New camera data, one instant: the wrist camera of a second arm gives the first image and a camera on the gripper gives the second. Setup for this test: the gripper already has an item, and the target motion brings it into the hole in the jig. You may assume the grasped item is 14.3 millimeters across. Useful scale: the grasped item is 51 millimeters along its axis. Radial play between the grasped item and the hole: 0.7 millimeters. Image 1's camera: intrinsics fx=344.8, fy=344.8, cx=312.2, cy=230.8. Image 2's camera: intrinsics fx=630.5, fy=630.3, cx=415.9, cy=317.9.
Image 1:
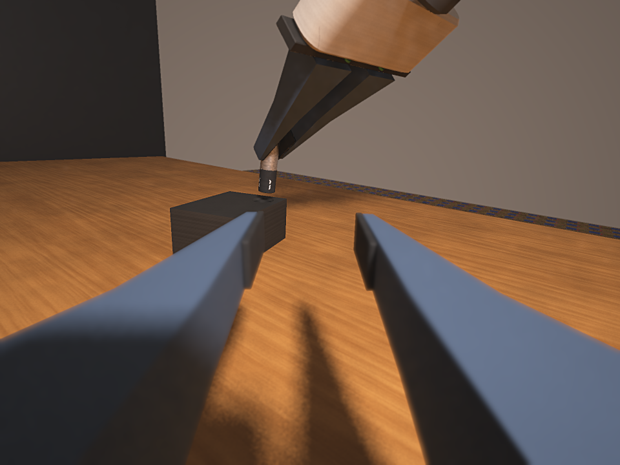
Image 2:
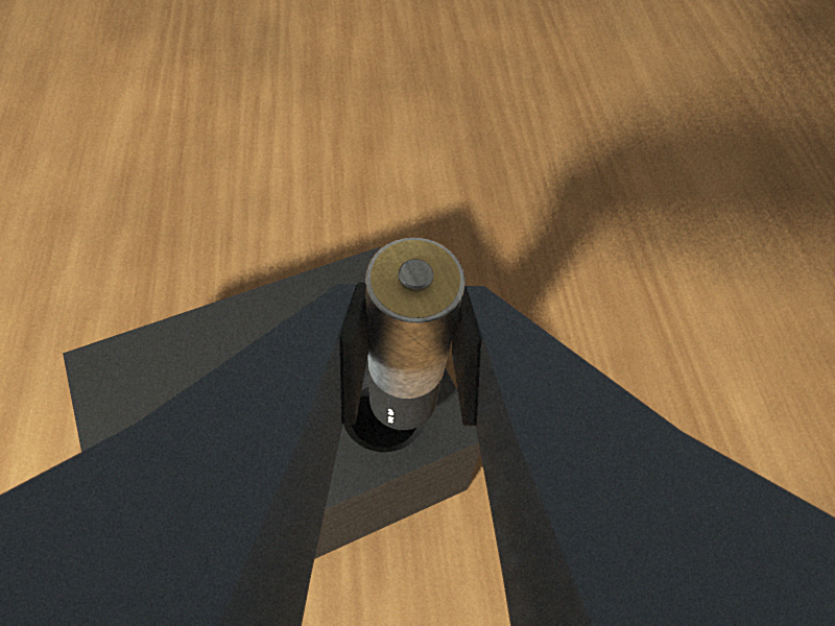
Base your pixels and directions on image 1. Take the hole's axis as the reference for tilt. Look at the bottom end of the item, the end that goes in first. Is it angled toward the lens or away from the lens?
away

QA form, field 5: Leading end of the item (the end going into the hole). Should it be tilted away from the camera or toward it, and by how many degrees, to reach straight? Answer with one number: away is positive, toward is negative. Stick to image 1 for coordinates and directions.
-3°

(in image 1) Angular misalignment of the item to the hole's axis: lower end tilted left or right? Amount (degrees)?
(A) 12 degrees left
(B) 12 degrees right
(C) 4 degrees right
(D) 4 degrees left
D

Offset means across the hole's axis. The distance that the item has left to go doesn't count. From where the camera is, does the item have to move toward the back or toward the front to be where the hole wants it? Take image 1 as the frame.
front

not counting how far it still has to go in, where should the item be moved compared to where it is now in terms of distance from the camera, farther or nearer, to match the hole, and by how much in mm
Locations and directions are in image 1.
nearer, 3 mm
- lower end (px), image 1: [266, 191]
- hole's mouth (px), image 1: [262, 200]
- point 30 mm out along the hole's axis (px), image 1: [263, 164]
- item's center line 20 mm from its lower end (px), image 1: [268, 168]
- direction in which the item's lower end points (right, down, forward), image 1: [-0.13, 0.93, 0.33]
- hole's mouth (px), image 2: [384, 411]
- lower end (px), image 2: [403, 398]
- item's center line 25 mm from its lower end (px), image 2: [408, 349]
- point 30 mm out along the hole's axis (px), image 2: [382, 344]
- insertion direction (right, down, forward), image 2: [-0.03, 0.53, 0.85]
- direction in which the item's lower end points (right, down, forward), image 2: [-0.05, 0.46, 0.89]
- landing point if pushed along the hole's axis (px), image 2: [402, 411]
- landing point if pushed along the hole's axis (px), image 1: [266, 199]

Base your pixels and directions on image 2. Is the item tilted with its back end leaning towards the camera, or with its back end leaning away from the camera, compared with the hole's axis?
towards

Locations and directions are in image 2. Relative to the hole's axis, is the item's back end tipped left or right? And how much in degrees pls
right, 1 degree

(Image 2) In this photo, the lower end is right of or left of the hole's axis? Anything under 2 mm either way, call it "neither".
right

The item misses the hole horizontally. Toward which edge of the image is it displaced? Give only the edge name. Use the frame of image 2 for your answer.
right
